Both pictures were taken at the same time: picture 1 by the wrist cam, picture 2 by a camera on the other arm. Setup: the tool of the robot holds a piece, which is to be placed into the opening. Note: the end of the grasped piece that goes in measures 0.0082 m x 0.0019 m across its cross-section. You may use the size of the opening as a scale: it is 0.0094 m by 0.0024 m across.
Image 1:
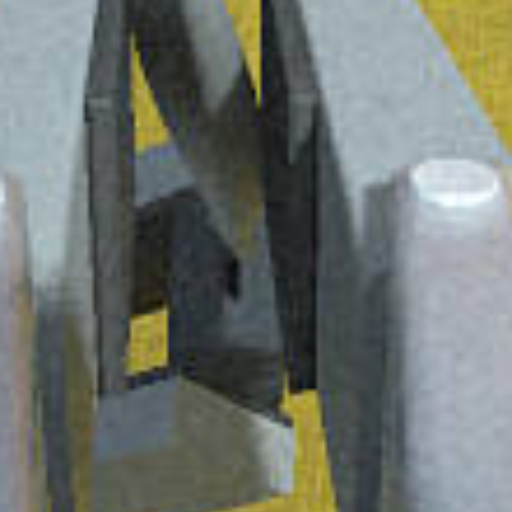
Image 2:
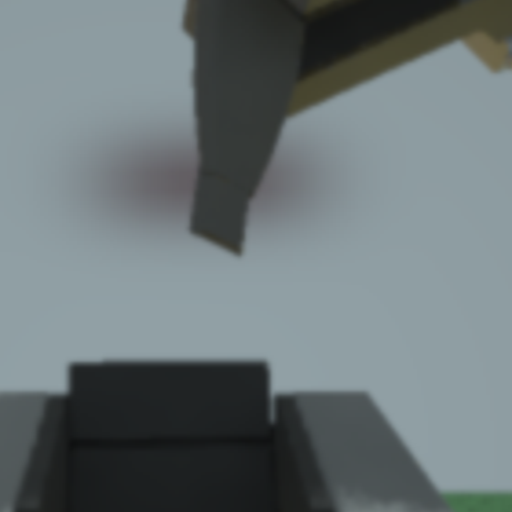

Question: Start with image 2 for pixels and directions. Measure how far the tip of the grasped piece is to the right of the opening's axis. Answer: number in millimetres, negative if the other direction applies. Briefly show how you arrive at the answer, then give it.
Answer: Tip at (220, 242), opening at (167, 389)
Gap along the axis ≈ 19.5 mm
Pushed straight in, it lands at (228, 389)
Its miss has a component of 61.2 px right
Scale that way ≈ 8.92 px/mm
Offset = 61.2 / 8.92 = 6.9 mm
So: 6.9
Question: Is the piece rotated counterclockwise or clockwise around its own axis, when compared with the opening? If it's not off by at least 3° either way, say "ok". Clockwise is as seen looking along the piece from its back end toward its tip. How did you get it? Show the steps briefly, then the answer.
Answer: Across its tip, its midline runs from (194, 230) to (245, 255)
Matched to the opening, that would run from (188, 238) to (252, 247)
So it's rolled about 34° counterclockwise
So: counterclockwise
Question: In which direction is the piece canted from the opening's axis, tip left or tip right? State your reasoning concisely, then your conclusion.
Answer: Tip at (220, 242)
30 mm back along its center line: (247, 46)
If it were straight, that would be at (208, 54)
The difference has a component of 38.7 px right
At about 7.58 px/mm, that's 38.7 / 7.58 = 5.1 mm
Its back end leans asin(5.1 / 30) = 10° that way, so its tip points left
So: left
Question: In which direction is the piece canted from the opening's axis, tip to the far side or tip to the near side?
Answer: far side
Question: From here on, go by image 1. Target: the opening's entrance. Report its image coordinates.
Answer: (230, 265)
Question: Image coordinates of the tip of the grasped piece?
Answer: (231, 236)
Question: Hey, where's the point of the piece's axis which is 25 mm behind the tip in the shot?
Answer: (211, 144)
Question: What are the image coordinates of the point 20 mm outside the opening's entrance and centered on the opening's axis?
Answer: (231, 178)
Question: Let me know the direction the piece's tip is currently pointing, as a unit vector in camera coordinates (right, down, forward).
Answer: [0.09, 0.51, 0.86]
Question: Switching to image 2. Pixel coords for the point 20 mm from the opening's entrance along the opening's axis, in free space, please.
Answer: (162, 238)
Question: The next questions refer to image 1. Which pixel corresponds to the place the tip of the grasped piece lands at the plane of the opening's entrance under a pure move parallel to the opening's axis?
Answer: (230, 317)
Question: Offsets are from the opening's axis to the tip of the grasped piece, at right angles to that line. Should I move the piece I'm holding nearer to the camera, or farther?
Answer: I should move it farther.
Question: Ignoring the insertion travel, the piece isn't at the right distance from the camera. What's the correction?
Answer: Move it farther from the camera.
